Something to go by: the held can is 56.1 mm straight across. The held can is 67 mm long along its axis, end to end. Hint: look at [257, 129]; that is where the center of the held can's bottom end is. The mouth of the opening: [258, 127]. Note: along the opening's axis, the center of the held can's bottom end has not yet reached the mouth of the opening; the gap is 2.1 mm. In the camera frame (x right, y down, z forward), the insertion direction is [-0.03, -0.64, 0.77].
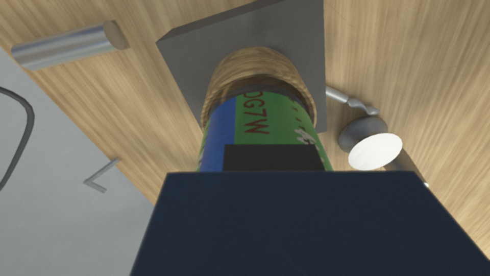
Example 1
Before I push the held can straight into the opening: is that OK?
Yes. It's lined up and straight, so push it straight in.
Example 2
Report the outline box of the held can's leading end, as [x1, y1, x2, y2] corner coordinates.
[210, 86, 303, 161]
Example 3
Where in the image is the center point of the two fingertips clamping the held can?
[260, 224]
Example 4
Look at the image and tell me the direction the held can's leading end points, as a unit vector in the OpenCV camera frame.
[-0.02, -0.64, 0.76]
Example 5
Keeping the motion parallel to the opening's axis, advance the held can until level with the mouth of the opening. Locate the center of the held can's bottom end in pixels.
[257, 127]
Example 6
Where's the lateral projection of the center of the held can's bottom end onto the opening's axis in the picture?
[258, 129]
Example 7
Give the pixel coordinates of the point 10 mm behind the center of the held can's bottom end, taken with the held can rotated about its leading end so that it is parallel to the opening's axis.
[258, 140]
